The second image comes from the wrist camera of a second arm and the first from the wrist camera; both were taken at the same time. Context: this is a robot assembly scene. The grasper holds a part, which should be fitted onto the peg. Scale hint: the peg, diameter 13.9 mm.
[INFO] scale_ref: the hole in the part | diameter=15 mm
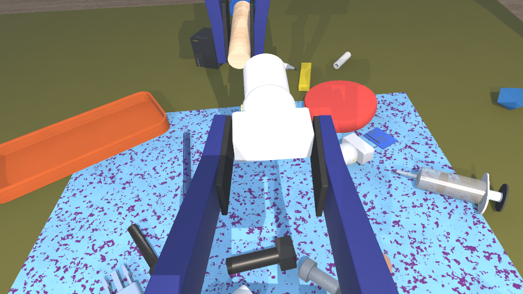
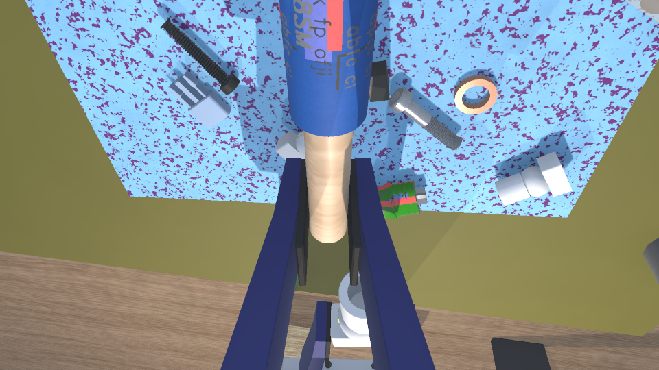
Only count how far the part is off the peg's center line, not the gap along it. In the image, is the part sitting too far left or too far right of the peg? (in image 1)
Right
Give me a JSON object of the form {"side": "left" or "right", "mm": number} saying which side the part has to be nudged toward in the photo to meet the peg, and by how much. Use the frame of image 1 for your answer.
{"side": "left", "mm": 14.7}
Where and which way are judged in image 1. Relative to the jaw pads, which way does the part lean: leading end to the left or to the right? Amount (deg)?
left, 6°
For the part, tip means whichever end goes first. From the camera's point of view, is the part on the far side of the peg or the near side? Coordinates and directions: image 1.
The near side
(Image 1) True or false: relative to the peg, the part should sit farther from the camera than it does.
True
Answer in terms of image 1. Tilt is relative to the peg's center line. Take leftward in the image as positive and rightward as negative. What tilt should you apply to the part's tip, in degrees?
-5°
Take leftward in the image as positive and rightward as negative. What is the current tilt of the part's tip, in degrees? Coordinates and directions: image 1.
5°
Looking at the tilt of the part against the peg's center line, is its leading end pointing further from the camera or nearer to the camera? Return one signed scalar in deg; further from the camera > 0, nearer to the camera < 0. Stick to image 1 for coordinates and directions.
-1
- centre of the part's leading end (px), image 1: [264, 70]
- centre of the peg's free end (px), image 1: [239, 59]
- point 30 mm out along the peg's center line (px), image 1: [236, 92]
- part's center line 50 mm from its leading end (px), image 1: [273, 144]
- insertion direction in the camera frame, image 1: [0.01, -0.78, 0.63]
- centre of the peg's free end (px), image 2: [328, 227]
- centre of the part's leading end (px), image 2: [365, 291]
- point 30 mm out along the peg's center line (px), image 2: [328, 262]
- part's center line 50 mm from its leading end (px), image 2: [365, 328]
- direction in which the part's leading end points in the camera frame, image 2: [-0.07, -0.58, -0.81]
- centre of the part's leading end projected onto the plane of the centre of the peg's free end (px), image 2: [371, 260]
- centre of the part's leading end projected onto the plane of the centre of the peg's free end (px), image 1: [264, 39]
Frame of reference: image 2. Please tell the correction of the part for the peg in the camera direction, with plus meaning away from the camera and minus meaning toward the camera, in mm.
+12.4 mm
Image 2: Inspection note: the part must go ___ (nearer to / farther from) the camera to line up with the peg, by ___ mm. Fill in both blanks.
Farther from, 12.4 mm
